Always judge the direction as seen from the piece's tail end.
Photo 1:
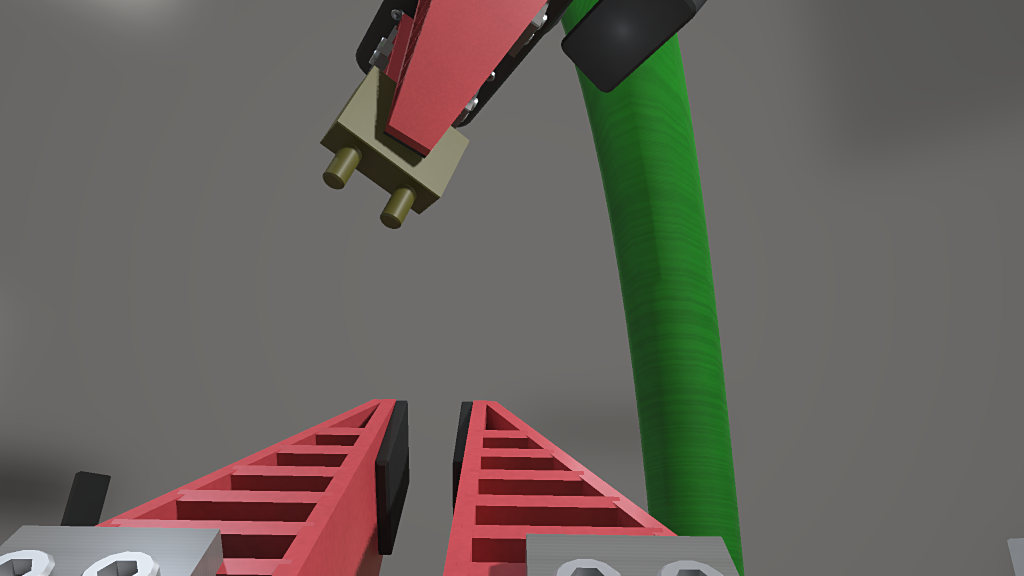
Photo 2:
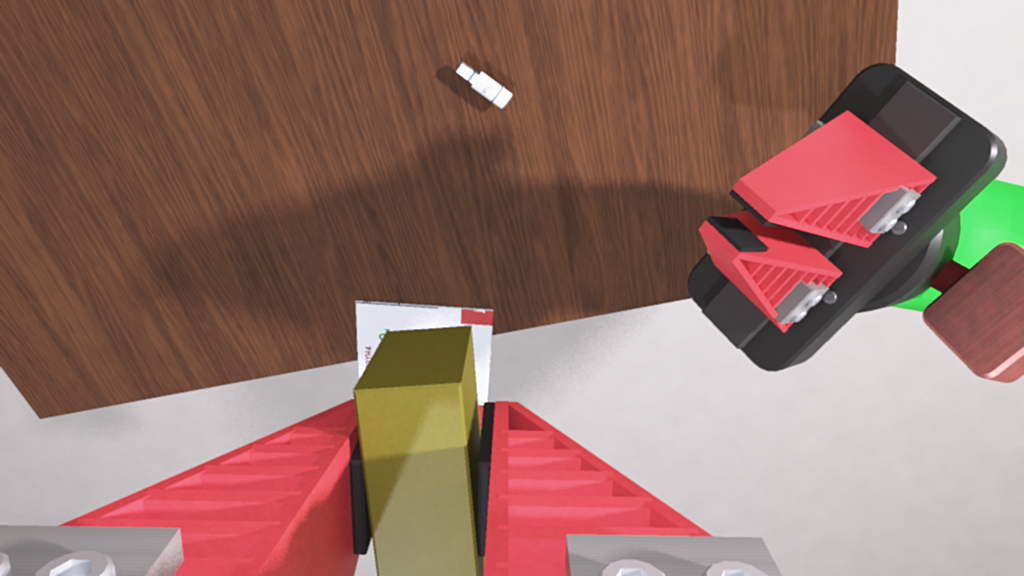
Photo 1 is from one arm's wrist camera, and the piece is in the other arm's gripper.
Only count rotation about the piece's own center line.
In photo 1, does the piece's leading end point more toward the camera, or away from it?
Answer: toward

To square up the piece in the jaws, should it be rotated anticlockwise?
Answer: no
